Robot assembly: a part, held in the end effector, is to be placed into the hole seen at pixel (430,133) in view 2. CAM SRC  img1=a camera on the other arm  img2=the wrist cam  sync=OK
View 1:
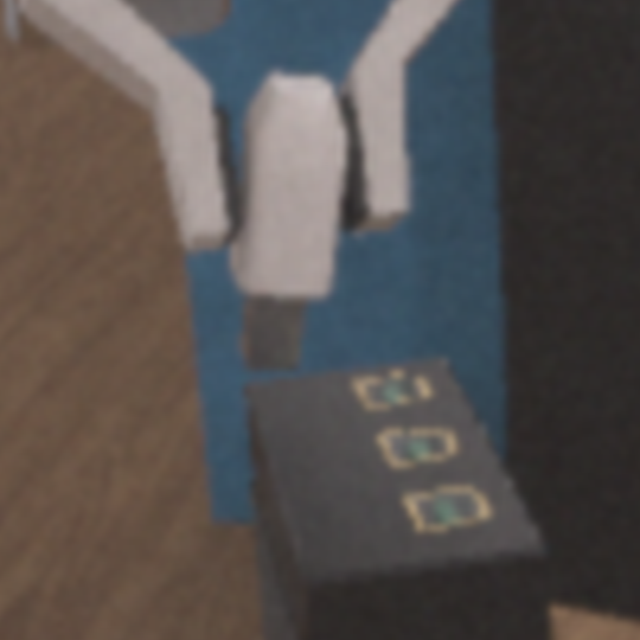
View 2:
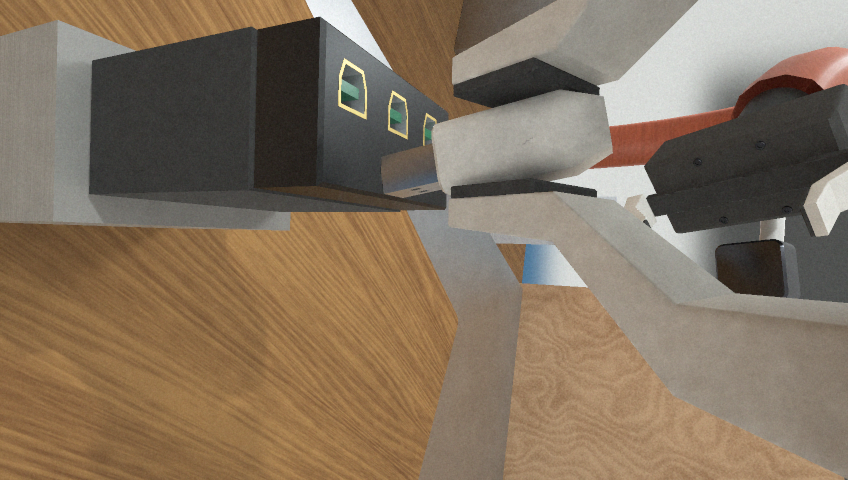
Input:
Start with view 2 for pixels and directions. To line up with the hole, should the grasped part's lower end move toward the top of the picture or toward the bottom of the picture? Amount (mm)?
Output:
Up, 9.3 mm
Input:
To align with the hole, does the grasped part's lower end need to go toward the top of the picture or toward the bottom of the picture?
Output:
Up
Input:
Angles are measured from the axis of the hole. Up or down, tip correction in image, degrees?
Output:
Up 10.2°
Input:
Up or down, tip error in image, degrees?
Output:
Down 10.2°
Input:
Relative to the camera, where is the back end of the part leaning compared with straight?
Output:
Away from the camera
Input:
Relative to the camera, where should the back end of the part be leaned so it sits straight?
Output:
Toward the camera
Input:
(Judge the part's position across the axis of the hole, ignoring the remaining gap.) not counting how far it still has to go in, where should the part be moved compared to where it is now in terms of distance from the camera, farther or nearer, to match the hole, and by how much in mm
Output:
farther, 39.7 mm
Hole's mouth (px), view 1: (448, 508)
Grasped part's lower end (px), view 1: (269, 361)
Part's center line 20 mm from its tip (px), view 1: (284, 224)
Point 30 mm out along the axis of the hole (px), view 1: (437, 284)
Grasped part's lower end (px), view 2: (390, 177)
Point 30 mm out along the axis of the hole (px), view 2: (542, 125)
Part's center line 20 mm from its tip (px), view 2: (489, 153)
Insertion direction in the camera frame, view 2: [-0.92, -0.02, 0.40]
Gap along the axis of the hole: 7.5 mm
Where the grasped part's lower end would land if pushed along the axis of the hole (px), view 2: (357, 178)
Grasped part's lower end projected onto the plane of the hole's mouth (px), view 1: (273, 410)
